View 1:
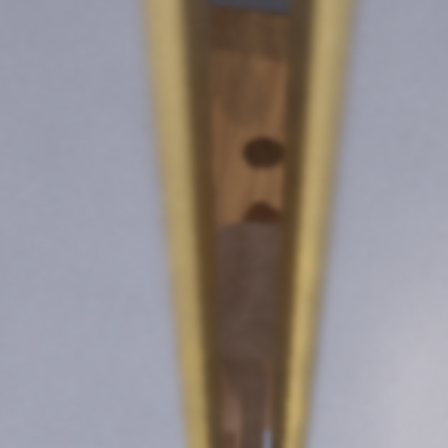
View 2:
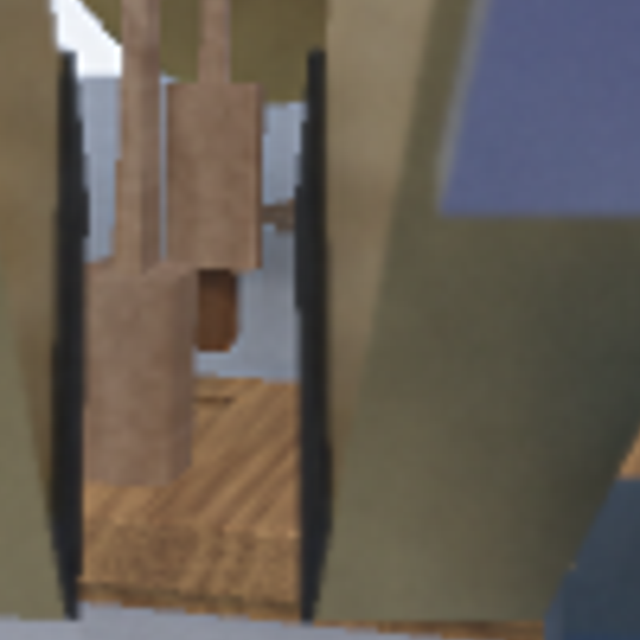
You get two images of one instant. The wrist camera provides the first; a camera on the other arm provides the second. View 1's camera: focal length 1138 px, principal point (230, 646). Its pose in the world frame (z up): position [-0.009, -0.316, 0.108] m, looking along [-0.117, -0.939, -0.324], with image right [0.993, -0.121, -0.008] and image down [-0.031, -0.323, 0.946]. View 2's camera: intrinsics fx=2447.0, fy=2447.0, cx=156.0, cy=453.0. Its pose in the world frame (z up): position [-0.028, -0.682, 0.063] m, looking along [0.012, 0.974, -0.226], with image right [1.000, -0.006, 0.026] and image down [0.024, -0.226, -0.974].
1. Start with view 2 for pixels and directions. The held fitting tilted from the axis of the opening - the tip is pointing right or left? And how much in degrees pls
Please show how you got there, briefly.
Tip at (211, 352)
30 mm back along its center line: (214, 65)
If it were straight, that would be at (220, 66)
The difference has a component of 5.7 px left
At about 9.62 px/mm, that's 5.7 / 9.62 = 0.6 mm
Its rear end leans asin(0.6 / 30) = 1° that way, so its tip points right
Final answer: 1 degree right
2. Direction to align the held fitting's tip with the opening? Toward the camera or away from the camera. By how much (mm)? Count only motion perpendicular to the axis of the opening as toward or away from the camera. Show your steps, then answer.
View 2: tip at (211, 352), opening at (213, 400)
View 1: tip at (261, 209), opening at (263, 153)
Let g be the gap along the axis, d the offset away from view 2's camera, and s the offset to the right in view 2
s ≈ -0.4 mm
In view 2 it looks 5.1 mm out along the axis: 0.98 g + 0.2 d = 5.1
In view 1 it looks 6.2 mm out along the axis: 0.74 g - 0.67 d - 0.04 s = 6.2
Solving: g = 5.8 mm, d = -2.8 mm
Final answer: 2.8 mm away
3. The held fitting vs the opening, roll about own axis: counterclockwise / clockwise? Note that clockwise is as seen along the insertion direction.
counterclockwise
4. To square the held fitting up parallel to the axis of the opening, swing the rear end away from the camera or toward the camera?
toward
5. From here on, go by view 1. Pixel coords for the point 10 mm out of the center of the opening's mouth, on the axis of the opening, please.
(263, 222)
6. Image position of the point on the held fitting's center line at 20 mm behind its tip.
(256, 339)
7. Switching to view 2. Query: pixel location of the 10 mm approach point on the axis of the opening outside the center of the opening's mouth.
(216, 308)
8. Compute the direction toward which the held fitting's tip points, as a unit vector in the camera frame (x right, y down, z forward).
[-0.01, 0.99, 0.10]
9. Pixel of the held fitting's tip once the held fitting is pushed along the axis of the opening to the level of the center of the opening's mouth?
(209, 405)
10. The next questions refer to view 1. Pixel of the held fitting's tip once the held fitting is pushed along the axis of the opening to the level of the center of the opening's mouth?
(261, 170)
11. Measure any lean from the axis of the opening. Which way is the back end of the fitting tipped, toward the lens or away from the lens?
Toward the lens
